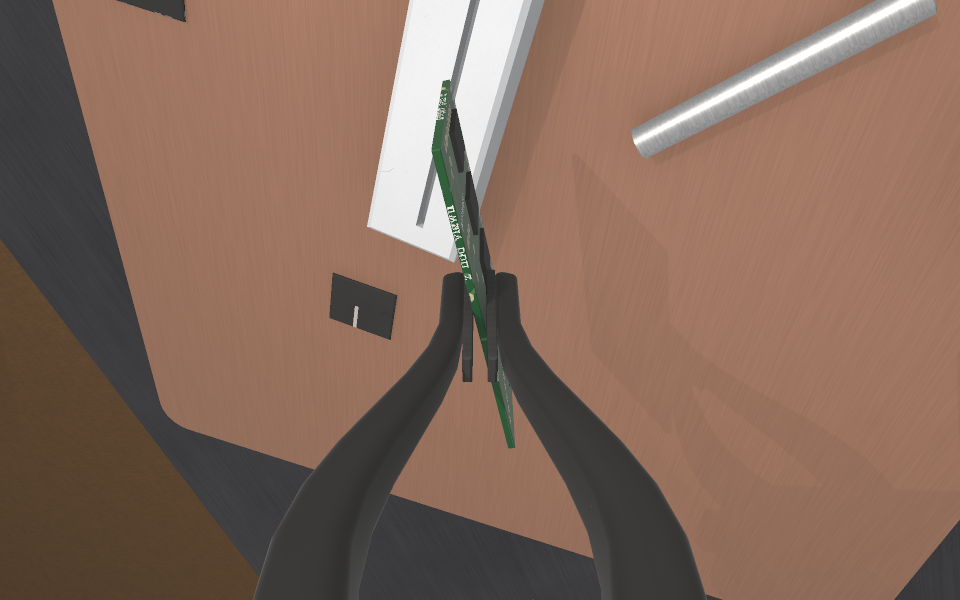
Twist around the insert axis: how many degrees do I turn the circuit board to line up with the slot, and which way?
27.2°, clockwise
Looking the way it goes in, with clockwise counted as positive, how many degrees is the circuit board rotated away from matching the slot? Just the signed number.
-27.2
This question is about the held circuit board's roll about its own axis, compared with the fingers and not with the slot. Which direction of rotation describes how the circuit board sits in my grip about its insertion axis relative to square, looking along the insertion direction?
Counterclockwise
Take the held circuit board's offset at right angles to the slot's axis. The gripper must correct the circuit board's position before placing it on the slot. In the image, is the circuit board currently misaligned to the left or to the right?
To the right
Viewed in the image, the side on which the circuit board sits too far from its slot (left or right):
Right
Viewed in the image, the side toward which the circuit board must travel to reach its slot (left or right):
Left
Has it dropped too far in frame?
Yes
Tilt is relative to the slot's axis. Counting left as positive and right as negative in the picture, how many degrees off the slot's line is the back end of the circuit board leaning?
-17.0°
